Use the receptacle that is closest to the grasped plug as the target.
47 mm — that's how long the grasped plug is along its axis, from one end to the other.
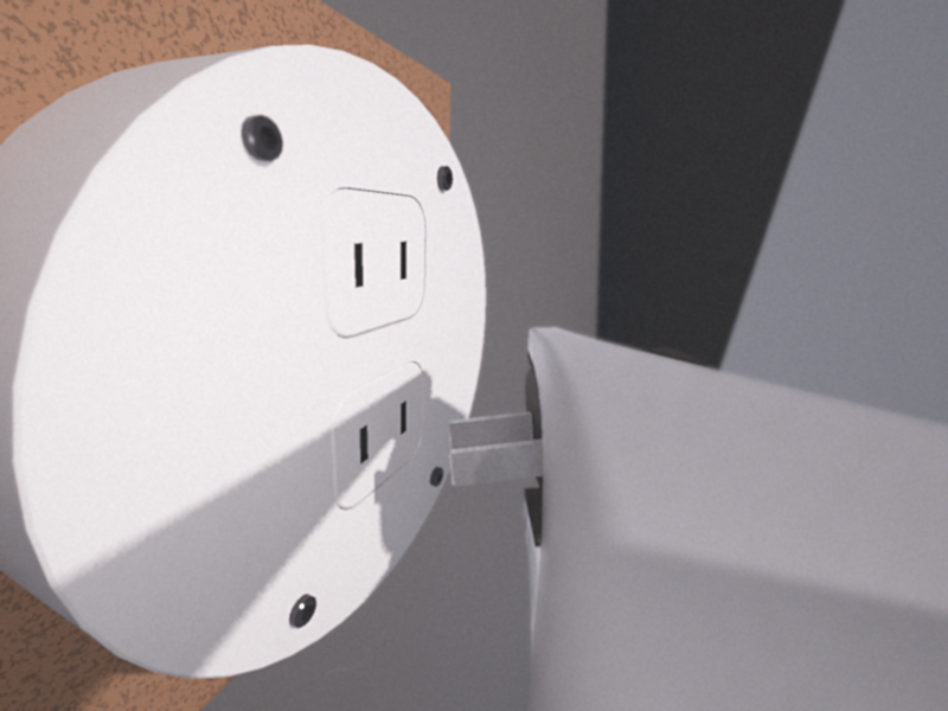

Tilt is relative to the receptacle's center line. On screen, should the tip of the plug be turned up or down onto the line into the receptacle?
up

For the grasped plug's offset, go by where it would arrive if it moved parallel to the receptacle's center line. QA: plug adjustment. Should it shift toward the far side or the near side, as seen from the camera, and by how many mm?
Near side, 2.7 mm

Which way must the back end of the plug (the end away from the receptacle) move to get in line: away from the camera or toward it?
Toward it

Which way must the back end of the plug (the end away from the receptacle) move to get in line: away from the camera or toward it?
Toward it

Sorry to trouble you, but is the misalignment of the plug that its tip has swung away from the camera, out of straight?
No
